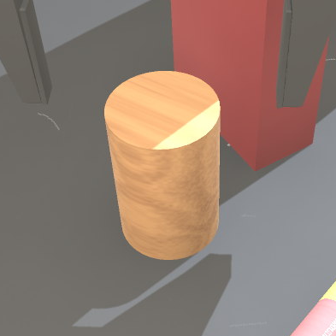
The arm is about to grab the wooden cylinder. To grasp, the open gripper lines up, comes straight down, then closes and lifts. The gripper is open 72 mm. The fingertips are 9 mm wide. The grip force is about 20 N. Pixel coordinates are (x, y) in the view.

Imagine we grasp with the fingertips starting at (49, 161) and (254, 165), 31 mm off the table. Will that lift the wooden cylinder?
Yes.
